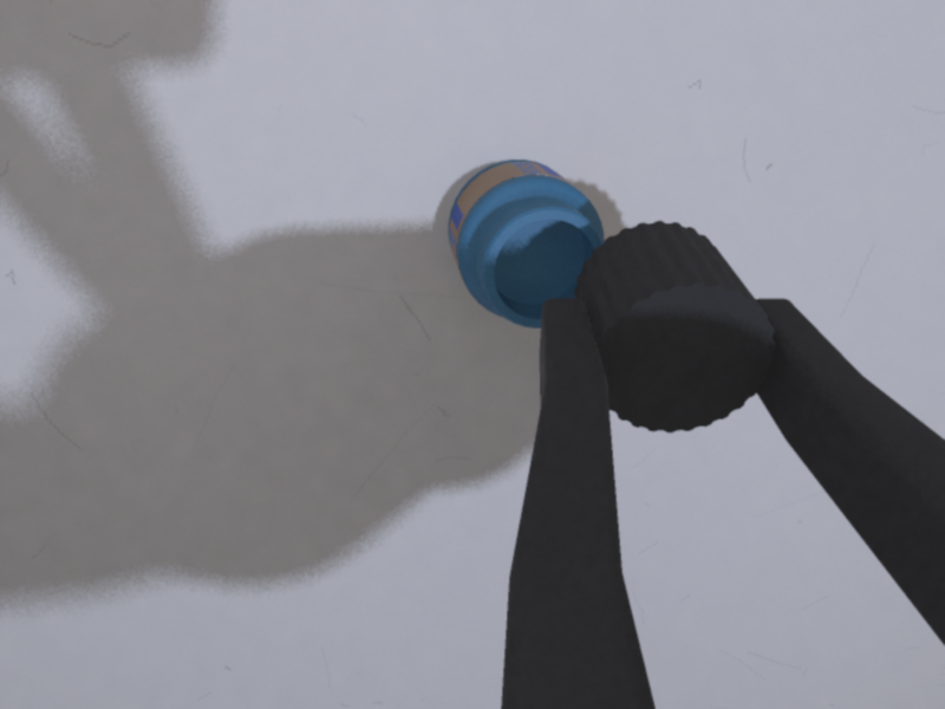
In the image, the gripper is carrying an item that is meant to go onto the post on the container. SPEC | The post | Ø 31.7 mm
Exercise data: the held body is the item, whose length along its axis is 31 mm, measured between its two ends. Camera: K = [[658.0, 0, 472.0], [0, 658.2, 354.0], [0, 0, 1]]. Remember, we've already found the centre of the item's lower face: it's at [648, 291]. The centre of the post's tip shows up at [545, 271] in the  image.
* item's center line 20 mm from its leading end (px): [669, 335]
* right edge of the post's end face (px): [604, 268]
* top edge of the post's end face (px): [549, 210]
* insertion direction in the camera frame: [-0.15, -0.45, 0.88]
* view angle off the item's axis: 31 degrees

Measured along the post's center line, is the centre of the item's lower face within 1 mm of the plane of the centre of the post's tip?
no
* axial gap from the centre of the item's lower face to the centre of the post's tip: 10.6 mm
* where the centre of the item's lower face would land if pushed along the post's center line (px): [632, 276]
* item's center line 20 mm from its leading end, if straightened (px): [684, 326]

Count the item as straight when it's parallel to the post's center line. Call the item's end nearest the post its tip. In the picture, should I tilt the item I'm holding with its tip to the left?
Yes

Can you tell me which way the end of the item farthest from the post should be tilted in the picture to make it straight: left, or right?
Right

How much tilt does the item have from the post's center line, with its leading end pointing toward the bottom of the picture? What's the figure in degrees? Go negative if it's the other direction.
-6

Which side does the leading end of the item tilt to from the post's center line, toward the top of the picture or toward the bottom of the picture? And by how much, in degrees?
6 degrees up

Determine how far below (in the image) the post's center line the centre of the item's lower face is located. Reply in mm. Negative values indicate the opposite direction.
2.6

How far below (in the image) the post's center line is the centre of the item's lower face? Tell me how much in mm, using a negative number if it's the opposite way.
2.6

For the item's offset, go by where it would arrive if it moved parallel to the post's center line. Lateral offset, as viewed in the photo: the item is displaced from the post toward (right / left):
Right

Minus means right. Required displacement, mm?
22.8 mm
